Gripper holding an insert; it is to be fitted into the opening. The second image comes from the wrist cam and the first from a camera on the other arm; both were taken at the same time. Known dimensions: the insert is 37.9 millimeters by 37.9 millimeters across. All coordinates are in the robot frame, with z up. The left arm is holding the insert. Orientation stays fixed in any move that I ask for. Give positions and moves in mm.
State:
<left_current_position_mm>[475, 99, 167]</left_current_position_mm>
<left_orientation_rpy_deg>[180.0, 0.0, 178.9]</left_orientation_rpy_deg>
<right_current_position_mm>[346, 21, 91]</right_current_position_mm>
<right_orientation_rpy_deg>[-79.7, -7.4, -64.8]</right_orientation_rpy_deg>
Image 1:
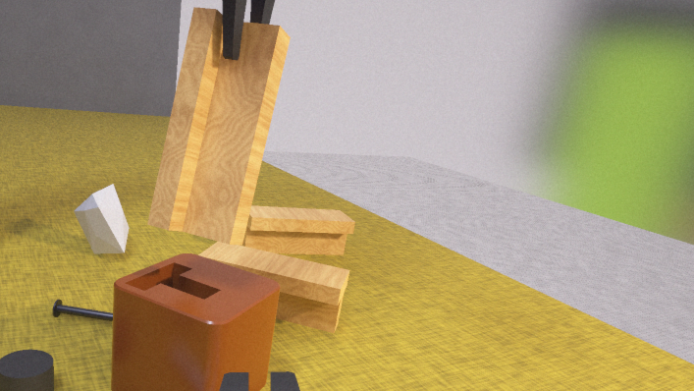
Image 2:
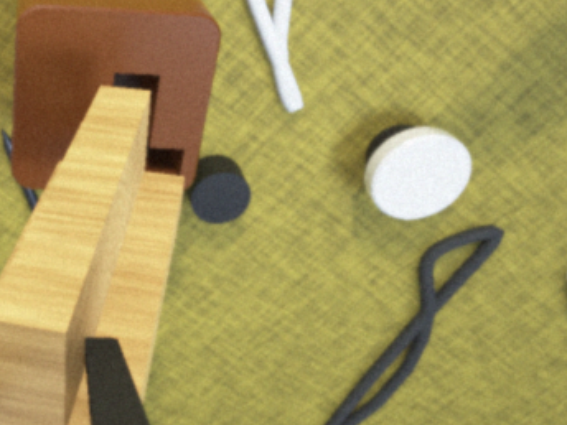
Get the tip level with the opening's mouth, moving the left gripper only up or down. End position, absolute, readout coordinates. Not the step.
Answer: [475, 99, 142]
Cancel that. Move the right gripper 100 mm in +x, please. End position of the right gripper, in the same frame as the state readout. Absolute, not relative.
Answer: [446, 21, 91]
